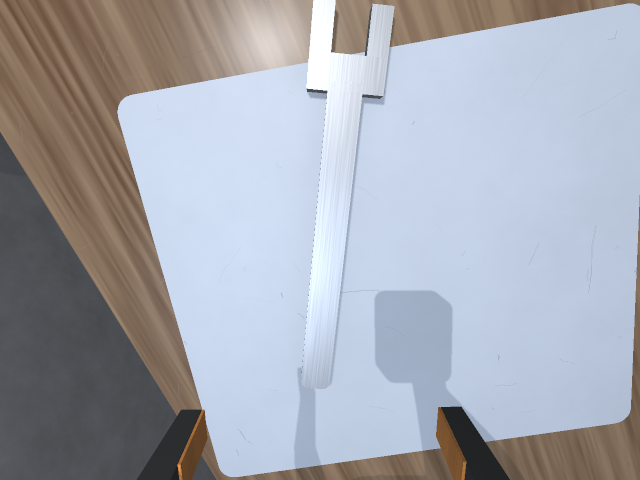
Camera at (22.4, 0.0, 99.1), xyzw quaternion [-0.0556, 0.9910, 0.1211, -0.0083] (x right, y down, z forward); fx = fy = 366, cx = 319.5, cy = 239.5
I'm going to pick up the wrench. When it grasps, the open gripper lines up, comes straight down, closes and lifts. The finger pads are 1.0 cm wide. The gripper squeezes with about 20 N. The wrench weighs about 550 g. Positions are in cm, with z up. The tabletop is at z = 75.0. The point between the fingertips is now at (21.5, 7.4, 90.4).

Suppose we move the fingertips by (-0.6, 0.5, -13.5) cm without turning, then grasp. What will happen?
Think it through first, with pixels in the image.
Open fingertips: (277, 277) and (378, 276)
Their height above the table: 1.9 cm
Way in: clear.
Between the pads: nothing. They close 0.7 cm short of it.
Answer: The fingers miss it, and close on air.
